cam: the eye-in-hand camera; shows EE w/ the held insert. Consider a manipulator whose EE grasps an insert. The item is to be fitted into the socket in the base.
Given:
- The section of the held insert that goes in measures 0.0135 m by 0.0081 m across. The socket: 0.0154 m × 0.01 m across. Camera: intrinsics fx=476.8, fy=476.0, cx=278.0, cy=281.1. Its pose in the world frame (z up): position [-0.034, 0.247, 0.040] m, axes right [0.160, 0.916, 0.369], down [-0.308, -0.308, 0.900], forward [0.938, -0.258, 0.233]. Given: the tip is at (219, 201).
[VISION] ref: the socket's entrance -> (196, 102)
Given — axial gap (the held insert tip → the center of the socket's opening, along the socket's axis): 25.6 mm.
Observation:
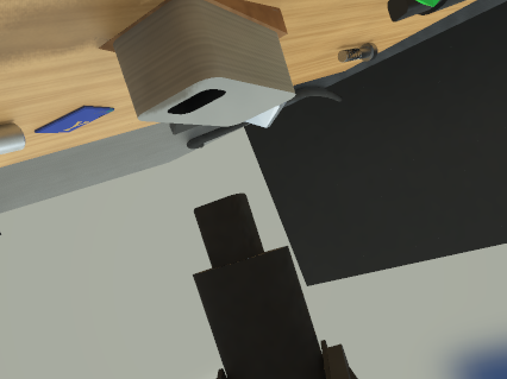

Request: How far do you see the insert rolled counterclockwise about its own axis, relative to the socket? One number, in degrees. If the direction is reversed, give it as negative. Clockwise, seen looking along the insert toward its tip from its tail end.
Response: -9

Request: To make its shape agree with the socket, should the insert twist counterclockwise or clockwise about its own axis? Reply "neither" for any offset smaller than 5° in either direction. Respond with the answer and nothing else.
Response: Counterclockwise
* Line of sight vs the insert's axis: 85°

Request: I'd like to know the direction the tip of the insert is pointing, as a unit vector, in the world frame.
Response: [0.15, 0.04, -0.99]
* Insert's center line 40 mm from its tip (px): (267, 347)
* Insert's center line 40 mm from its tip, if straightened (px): (267, 347)

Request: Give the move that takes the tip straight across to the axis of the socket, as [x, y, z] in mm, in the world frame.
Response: [3.2, 1.4, 0.5]

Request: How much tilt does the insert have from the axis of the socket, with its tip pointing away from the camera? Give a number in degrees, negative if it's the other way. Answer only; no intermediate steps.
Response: 0
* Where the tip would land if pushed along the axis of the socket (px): (186, 101)

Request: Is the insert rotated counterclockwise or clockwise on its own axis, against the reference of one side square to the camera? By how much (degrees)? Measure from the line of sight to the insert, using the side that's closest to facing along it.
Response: Counterclockwise, 26°

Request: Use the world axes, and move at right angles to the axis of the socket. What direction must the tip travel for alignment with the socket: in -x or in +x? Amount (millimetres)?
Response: +x, 3.2 mm

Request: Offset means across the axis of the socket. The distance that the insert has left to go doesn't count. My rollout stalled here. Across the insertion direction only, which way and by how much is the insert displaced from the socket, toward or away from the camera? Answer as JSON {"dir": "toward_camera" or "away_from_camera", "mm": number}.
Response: {"dir": "toward_camera", "mm": 2.6}

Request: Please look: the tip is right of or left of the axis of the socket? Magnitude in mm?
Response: Left, 2.3 mm

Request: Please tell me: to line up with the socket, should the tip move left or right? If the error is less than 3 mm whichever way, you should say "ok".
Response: ok
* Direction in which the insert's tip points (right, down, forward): [-0.30, -0.95, -0.11]
